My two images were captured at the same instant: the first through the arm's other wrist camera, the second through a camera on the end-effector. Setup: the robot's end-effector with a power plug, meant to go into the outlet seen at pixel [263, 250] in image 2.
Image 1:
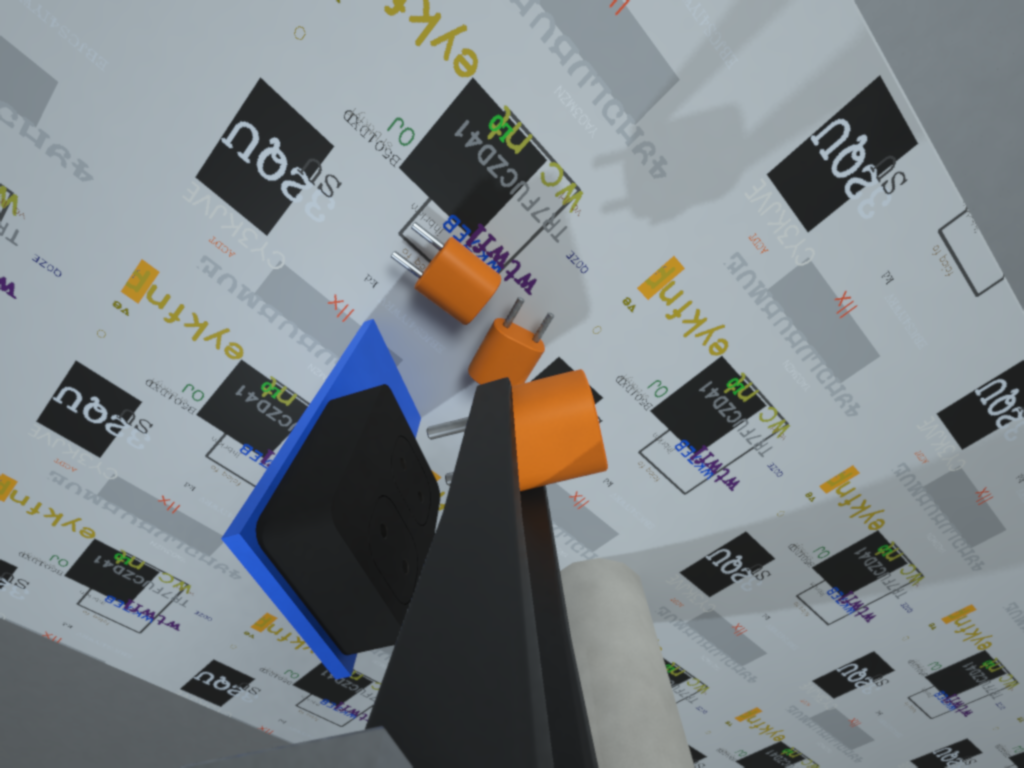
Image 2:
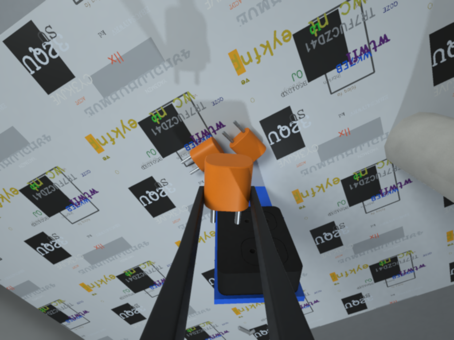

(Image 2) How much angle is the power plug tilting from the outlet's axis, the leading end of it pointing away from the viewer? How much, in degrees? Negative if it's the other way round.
-2

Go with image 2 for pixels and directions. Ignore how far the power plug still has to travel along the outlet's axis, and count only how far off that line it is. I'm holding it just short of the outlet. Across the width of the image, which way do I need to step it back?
To the right.

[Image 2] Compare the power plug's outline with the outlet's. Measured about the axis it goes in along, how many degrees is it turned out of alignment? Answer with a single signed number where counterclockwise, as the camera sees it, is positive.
-2 degrees

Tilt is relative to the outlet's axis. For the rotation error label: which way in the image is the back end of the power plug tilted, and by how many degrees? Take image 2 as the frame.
Right, 3°

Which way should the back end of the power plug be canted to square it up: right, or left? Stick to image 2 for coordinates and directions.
It should be canted left.
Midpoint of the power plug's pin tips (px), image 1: (437, 457)
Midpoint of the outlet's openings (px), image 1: (395, 548)
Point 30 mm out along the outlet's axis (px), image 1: (473, 529)
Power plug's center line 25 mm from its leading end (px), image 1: (511, 439)
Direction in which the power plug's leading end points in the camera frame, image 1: [-0.97, 0.24, 0.08]
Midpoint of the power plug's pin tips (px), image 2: (225, 222)
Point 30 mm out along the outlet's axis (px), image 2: (266, 222)
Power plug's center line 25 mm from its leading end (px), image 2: (226, 194)
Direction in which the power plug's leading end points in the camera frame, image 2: [-0.06, 0.91, 0.41]
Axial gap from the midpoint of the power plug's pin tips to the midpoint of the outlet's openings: 29.1 mm
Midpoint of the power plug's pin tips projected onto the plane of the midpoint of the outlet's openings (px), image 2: (225, 249)
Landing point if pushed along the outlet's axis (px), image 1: (356, 479)

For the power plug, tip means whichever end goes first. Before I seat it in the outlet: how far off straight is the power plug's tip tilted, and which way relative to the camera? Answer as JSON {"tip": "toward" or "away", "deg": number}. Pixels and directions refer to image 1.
{"tip": "toward", "deg": 4}

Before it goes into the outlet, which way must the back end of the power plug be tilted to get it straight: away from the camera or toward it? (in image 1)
The back end must be tilted 4° toward the camera.
